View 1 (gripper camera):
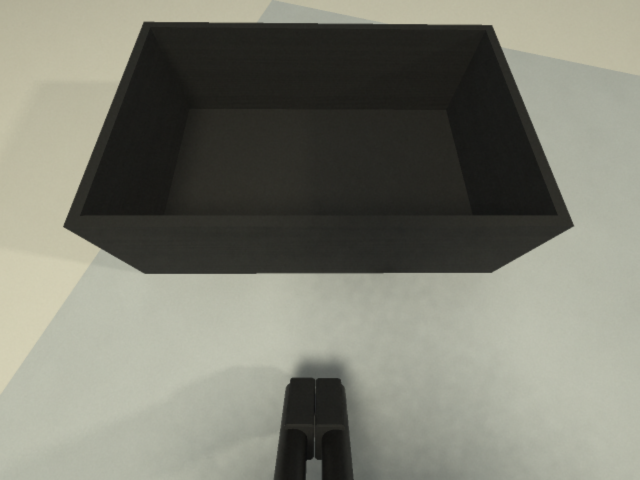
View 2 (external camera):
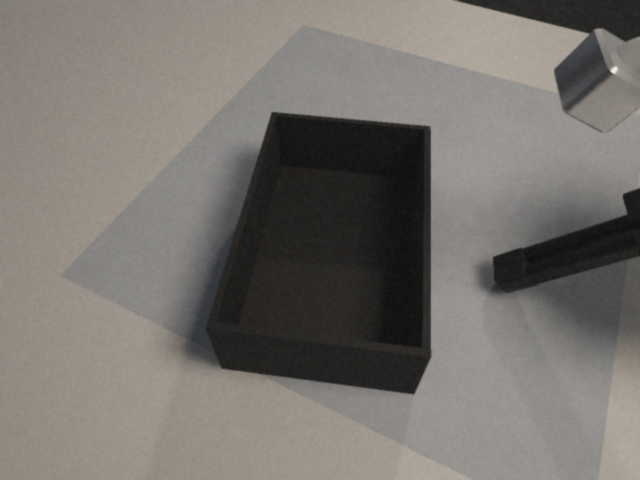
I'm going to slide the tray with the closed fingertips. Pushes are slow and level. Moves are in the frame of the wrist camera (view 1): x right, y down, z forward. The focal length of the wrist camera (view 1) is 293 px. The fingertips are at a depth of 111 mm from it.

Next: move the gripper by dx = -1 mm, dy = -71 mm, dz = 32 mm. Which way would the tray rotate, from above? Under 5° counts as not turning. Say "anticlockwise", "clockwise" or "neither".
neither

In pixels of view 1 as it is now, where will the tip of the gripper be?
(315, 213)

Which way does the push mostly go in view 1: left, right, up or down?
up

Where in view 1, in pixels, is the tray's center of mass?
(319, 158)
